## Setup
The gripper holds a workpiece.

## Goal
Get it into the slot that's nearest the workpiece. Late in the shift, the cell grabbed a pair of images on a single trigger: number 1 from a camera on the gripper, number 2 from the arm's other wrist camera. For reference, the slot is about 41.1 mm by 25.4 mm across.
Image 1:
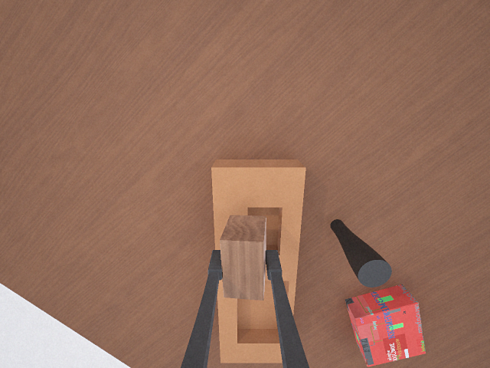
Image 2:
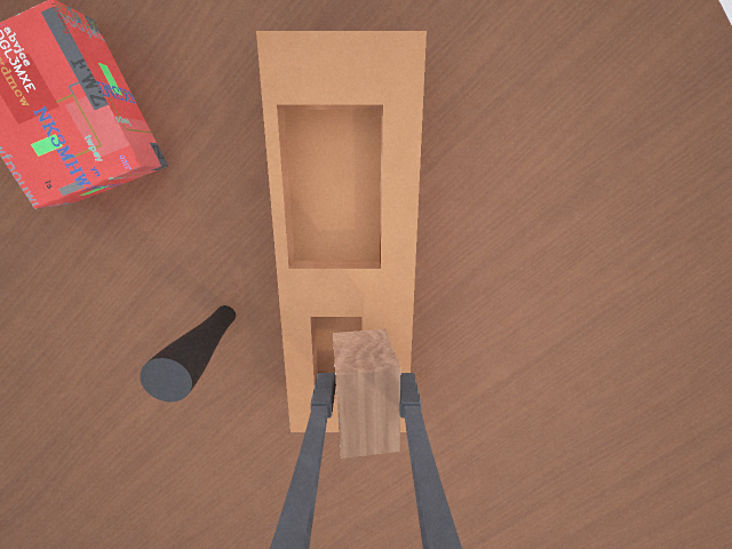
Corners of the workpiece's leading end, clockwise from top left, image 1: [231, 215], [265, 216], [265, 265], [233, 263]
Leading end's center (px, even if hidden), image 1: [248, 240]
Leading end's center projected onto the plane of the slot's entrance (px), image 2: [361, 353]
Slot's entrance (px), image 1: [264, 232]
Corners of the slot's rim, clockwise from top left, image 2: [310, 316], [361, 316], [362, 387], [314, 387]
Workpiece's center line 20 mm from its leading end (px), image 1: [245, 258]
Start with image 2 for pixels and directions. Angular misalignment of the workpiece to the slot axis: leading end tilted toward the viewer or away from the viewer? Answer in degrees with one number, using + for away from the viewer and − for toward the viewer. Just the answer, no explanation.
1
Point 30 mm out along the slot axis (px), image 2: [331, 390]
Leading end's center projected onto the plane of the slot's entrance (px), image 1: [248, 231]
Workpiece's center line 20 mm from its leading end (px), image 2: [365, 394]
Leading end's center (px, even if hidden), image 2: [360, 368]
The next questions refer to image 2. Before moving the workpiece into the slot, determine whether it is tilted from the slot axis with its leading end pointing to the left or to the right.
Left
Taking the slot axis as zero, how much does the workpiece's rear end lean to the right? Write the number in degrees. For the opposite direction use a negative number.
7
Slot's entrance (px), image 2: [337, 353]
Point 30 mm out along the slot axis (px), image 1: [268, 256]
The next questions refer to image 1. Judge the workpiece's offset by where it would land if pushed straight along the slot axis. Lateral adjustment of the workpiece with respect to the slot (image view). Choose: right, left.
Right
